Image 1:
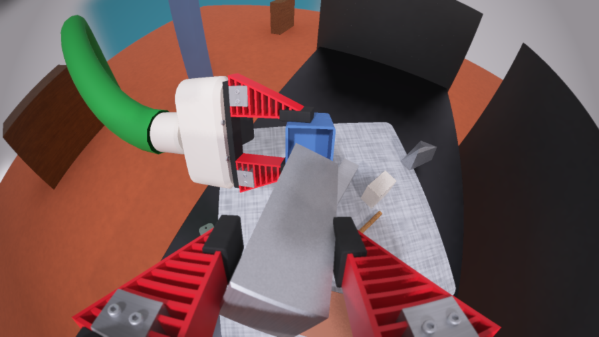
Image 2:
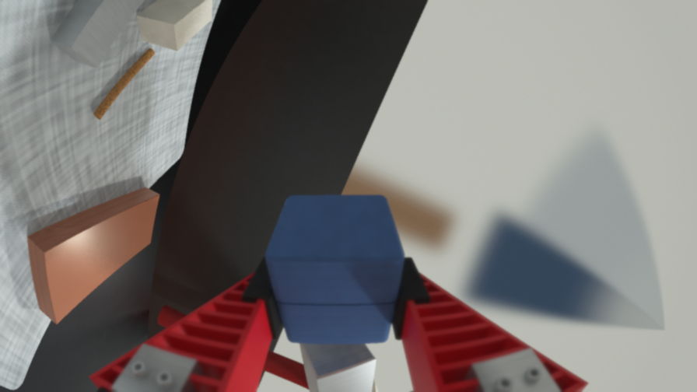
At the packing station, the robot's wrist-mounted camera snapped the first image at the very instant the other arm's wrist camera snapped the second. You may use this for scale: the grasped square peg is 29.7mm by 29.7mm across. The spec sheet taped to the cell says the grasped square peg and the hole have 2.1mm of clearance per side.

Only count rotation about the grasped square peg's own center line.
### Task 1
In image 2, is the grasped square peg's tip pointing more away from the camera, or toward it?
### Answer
Toward
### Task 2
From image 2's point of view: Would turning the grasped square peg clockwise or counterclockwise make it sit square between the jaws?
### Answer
Clockwise
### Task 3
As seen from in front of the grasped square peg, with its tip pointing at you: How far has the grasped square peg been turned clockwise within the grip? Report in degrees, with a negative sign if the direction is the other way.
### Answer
-23.2
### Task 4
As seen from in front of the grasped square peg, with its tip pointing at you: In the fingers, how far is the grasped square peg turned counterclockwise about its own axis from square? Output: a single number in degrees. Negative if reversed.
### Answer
+23.2
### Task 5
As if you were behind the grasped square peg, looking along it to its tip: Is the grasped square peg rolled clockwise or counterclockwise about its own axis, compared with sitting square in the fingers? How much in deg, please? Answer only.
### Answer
Clockwise, 23.2 degrees
